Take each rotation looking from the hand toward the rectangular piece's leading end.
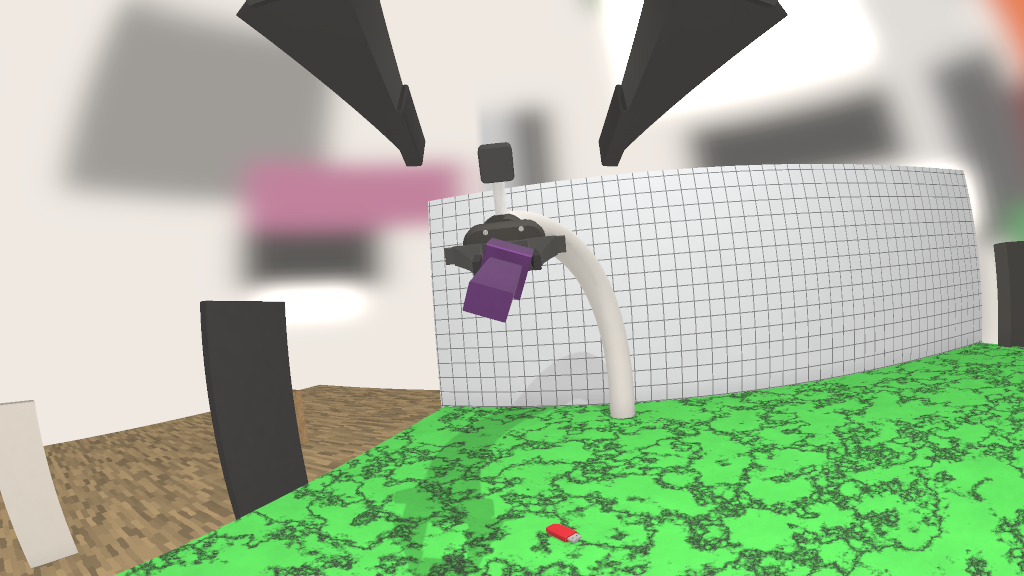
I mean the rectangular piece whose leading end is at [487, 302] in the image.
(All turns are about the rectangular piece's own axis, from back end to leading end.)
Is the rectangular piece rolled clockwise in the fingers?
no

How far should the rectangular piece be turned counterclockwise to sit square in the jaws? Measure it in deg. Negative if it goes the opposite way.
-21
